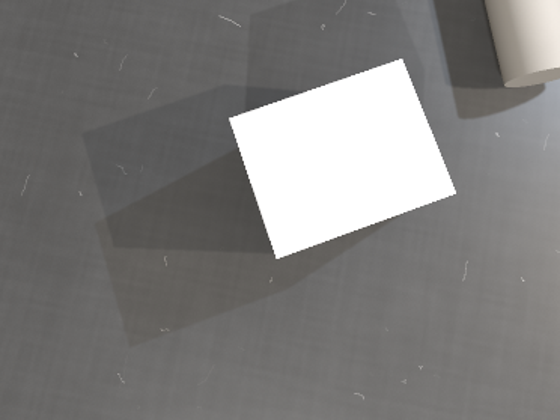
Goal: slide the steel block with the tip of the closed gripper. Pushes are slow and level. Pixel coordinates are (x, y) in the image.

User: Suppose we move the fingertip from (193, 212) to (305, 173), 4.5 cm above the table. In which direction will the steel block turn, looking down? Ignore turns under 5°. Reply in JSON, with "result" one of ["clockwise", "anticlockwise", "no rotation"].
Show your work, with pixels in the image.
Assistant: In the image, it goes mostly right.
The center of mass is at (335, 165). Projected to the push's height, it's at (338, 161).
The push's line passes through the center of mass.
Pushing right, through the center of mass, slides it with almost no turn.
Answer: {"result": "no rotation"}
